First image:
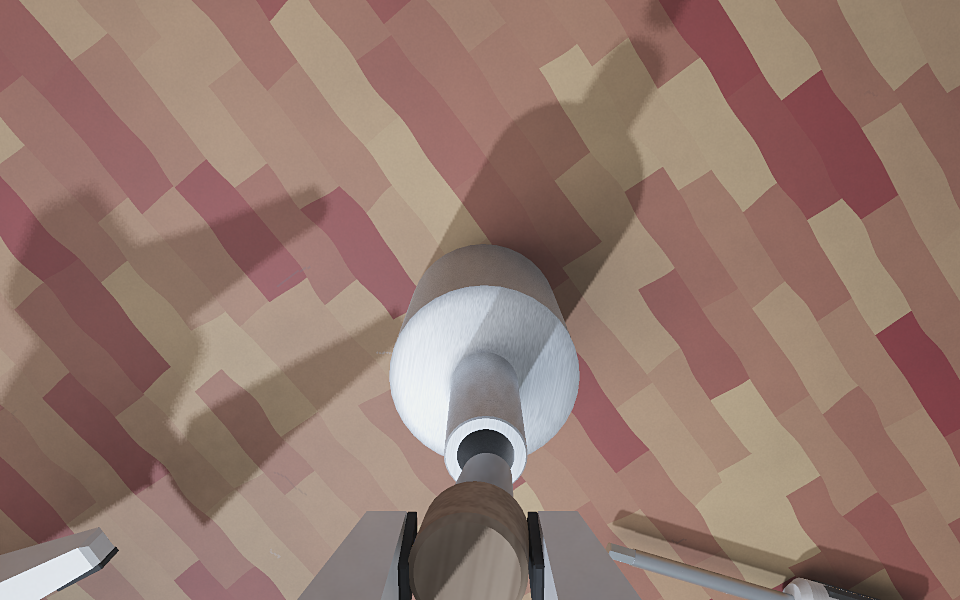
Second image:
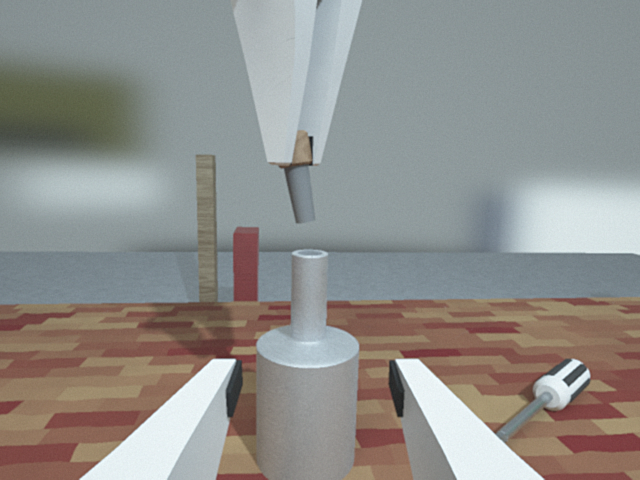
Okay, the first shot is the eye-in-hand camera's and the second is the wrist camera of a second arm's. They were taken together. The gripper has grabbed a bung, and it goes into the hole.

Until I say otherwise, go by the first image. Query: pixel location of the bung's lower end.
[486, 478]

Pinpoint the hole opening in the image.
[485, 455]

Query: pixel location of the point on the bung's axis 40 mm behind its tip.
[469, 563]

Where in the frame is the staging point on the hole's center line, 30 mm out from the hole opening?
[487, 531]

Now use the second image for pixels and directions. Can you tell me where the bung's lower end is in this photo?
[305, 221]

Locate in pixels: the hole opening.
[309, 253]

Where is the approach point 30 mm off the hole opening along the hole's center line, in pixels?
[311, 193]

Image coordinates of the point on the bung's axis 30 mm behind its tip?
[295, 161]

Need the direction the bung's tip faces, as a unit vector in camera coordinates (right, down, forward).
[0.17, 0.98, 0.14]

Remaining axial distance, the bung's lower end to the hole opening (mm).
15.6 mm

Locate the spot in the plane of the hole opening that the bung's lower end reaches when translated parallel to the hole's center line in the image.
[305, 252]

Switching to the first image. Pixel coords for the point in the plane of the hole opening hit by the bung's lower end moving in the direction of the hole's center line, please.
[486, 443]

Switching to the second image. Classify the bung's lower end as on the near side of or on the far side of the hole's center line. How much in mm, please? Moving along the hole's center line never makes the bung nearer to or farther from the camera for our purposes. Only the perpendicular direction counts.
Far side, 1.6 mm

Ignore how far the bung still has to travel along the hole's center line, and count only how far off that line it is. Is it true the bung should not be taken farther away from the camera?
Yes

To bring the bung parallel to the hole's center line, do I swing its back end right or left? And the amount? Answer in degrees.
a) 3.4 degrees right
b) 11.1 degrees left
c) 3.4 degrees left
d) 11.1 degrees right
d

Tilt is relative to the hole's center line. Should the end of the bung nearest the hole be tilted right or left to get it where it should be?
left

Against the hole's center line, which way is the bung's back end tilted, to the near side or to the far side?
Far side

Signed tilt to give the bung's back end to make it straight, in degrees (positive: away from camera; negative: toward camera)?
-2.0°
